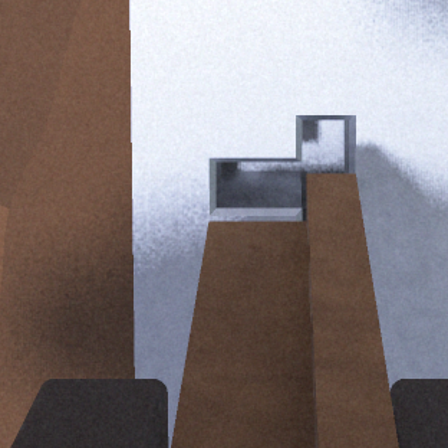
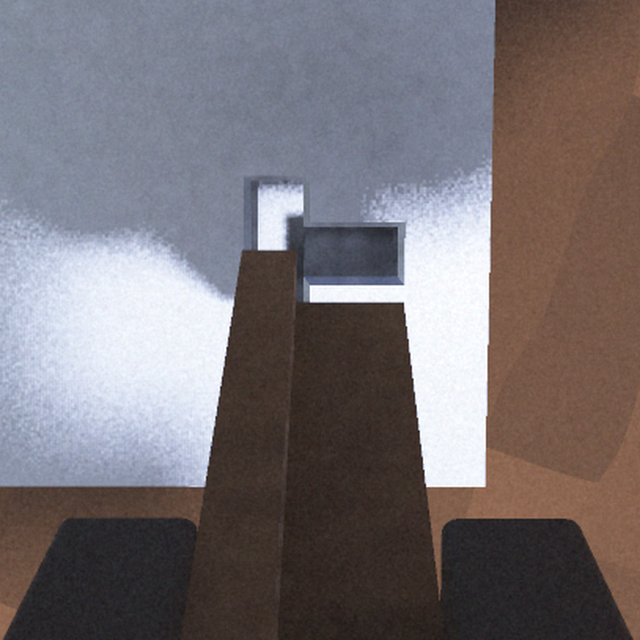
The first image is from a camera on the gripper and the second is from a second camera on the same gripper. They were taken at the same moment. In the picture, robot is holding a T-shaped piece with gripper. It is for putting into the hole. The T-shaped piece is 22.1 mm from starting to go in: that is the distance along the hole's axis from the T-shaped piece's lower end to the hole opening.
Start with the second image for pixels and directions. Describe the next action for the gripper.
It's lined up and straight, so push it straight in.
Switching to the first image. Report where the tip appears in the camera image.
x=282, y=244
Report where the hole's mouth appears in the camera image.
x=282, y=187
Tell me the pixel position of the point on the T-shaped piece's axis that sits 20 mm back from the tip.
x=281, y=312
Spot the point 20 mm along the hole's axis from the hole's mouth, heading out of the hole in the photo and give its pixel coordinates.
x=281, y=238
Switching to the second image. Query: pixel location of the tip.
x=323, y=327
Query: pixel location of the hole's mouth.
x=324, y=253
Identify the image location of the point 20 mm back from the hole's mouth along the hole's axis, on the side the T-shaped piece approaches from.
x=323, y=319
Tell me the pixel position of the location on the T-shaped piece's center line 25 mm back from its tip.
x=321, y=437
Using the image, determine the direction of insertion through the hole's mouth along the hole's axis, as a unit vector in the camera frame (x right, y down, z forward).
[0.00, -0.20, 0.98]
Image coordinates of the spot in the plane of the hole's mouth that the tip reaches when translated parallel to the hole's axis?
x=323, y=253
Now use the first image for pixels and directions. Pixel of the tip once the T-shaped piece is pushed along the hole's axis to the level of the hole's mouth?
x=282, y=187
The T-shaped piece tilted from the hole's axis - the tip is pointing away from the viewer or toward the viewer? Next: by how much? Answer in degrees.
0°
